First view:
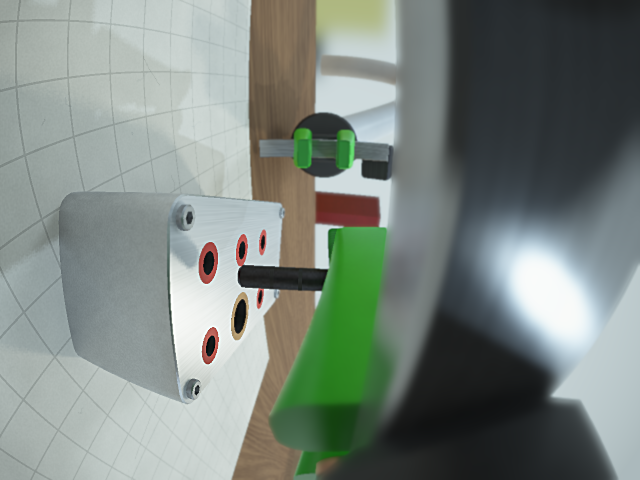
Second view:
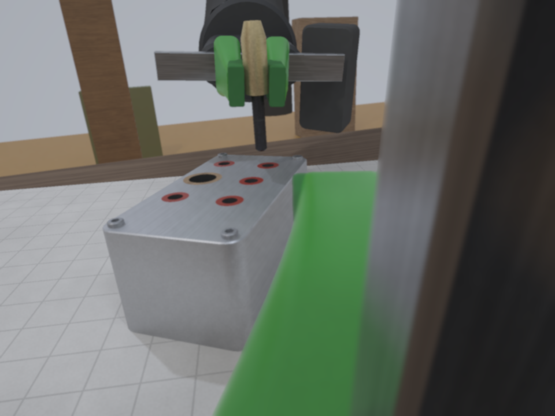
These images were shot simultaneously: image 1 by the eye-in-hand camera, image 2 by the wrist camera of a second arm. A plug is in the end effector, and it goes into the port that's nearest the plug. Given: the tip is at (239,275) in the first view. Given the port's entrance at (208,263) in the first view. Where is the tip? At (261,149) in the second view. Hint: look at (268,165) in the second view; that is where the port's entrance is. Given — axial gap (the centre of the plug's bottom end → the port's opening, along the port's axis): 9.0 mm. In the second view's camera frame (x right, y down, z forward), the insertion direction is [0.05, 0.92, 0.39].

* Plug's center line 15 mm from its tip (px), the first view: (293,278)
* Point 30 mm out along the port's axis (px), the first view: (314,276)
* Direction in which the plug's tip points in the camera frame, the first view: [-1.00, -0.04, -0.03]
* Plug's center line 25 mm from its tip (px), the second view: (258,102)
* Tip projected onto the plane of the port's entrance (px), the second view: (262,165)
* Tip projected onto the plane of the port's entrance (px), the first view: (210,271)
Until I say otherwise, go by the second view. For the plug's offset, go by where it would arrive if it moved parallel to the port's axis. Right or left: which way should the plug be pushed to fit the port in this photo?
It should be pushed to the right.
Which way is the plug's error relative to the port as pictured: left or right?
Left
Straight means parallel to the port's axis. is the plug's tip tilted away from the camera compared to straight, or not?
yes
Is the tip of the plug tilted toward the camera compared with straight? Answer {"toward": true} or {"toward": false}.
{"toward": false}
